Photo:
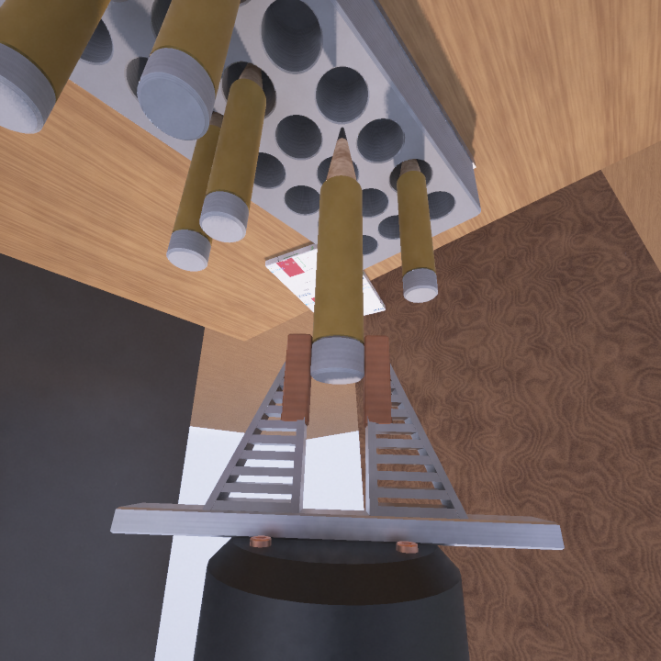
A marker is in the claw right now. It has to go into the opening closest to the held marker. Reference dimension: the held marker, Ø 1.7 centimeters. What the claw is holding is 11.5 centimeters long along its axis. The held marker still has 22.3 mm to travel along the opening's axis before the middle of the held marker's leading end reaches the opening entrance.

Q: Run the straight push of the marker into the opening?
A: Yes. It's lined up and straight, so guide it straight in.
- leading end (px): [342, 128]
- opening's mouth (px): [341, 97]
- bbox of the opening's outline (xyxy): [315, 67, 368, 123]
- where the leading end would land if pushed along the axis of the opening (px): [343, 96]
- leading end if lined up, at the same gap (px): [341, 129]
